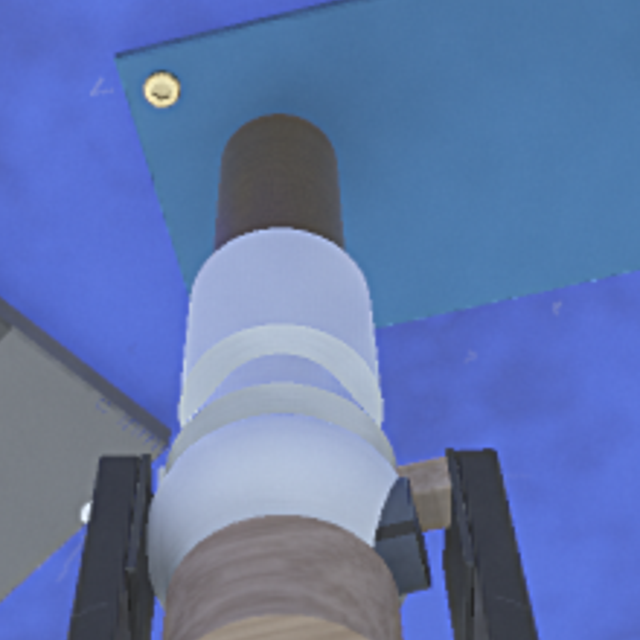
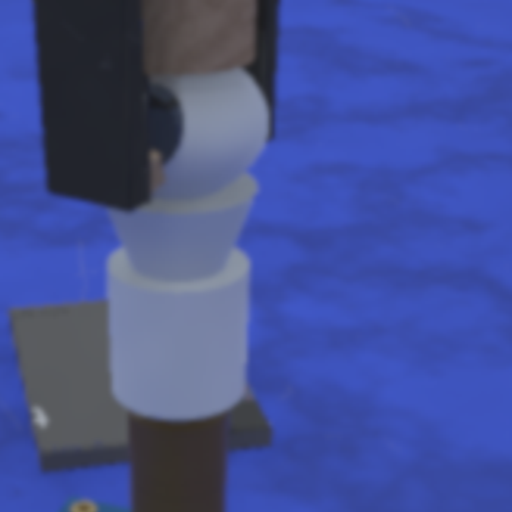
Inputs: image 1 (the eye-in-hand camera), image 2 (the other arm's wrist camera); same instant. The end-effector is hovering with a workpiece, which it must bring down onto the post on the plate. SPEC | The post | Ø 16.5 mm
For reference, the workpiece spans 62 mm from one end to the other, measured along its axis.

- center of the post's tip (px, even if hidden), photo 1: (279, 298)
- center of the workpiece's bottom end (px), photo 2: (178, 387)
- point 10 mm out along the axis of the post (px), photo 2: (178, 343)
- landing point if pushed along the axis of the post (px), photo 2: (178, 399)
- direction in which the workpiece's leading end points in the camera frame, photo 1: [0.00, -0.34, 0.94]
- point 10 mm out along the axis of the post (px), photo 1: (279, 344)
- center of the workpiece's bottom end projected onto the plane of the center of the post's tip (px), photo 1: (280, 297)
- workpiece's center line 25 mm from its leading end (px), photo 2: (178, 237)
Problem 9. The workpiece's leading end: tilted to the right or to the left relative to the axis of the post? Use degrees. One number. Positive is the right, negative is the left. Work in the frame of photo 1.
0
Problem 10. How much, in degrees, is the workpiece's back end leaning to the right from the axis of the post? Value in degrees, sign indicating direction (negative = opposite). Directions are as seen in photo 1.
0
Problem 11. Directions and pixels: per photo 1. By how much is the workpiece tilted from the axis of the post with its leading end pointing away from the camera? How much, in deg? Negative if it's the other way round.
0
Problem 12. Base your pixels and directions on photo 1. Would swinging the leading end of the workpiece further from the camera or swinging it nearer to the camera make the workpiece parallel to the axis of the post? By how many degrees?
0°
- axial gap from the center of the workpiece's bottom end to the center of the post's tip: 2.2 mm
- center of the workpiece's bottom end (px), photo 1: (280, 307)
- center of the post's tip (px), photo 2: (178, 399)
